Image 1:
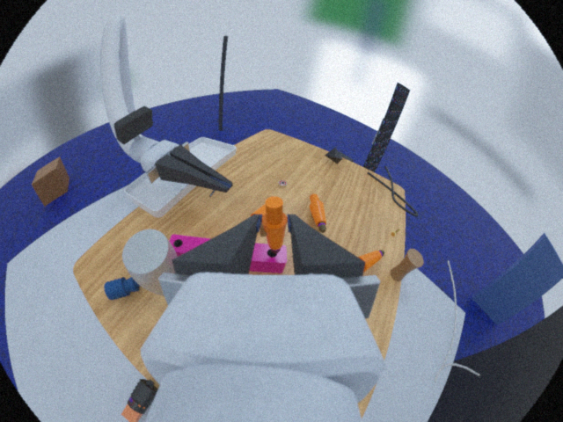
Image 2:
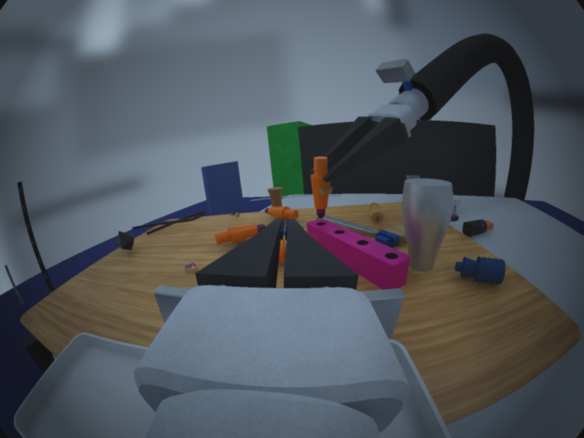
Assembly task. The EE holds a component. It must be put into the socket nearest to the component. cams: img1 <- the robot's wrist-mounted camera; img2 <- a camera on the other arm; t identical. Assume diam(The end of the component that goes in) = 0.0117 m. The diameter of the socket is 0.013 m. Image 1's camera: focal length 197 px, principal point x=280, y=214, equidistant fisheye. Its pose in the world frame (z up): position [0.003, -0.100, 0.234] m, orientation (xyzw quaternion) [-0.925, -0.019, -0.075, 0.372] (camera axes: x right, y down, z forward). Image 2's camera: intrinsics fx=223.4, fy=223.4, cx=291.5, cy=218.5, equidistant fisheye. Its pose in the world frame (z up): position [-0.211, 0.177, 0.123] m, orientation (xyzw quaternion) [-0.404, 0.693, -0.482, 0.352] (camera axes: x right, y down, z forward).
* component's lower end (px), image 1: x=275, y=251
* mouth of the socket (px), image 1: x=272, y=253
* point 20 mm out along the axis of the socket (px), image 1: x=274, y=243
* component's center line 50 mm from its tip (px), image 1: x=274, y=223
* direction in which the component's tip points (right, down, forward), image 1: [0.00, 0.71, 0.71]
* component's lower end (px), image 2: x=320, y=217
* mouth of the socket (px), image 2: x=321, y=223
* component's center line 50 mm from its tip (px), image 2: x=320, y=180
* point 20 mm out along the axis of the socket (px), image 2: x=320, y=209
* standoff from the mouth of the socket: 8.0 mm
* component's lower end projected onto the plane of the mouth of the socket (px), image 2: x=321, y=222
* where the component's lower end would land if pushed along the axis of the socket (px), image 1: x=274, y=254
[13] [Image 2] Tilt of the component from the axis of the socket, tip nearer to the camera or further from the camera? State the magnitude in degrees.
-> further, 8 degrees
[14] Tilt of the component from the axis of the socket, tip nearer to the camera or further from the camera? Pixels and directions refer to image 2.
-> further
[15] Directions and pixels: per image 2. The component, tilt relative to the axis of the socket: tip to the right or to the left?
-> left
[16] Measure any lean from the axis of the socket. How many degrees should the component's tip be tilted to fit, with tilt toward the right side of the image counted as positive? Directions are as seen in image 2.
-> 4°
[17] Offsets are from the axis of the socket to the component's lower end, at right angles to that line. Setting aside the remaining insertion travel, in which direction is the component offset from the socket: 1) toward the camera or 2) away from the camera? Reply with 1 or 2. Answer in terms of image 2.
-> 2
